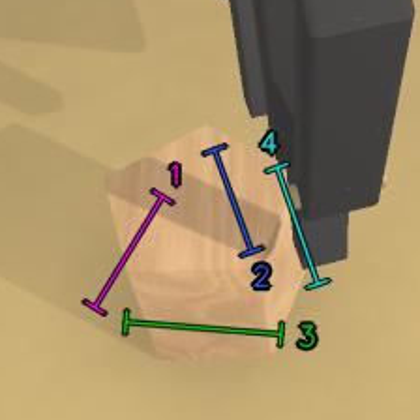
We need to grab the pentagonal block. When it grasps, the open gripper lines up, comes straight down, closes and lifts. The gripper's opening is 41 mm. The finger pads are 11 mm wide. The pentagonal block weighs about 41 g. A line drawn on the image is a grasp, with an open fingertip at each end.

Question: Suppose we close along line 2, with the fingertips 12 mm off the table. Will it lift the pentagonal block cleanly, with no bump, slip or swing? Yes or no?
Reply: No
